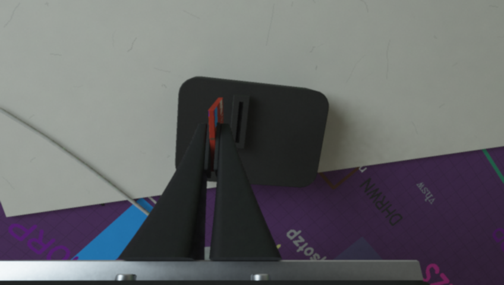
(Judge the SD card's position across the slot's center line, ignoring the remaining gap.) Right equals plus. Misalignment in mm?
-10.0 mm

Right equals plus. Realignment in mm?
10.0 mm

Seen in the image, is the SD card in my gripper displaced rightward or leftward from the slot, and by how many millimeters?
Leftward, 10.0 mm

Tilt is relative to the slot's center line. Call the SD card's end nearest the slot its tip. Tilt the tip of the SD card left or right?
Left

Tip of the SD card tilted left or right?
Right

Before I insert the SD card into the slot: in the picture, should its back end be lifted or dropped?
Lifted

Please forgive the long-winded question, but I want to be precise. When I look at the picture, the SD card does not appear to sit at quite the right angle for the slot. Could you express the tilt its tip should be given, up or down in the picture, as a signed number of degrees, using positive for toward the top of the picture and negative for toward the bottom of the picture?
-2°

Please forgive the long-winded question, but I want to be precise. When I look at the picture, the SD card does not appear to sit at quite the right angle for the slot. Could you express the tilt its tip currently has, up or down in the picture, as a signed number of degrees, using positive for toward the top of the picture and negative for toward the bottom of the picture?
+2°

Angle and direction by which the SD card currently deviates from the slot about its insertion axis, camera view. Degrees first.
7° counterclockwise

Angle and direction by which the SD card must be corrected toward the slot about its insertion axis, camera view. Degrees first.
7° clockwise

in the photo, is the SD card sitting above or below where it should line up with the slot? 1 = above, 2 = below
1

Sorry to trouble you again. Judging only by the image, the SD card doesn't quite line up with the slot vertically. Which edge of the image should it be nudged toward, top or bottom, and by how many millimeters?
Bottom, 5.7 mm

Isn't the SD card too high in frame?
Yes
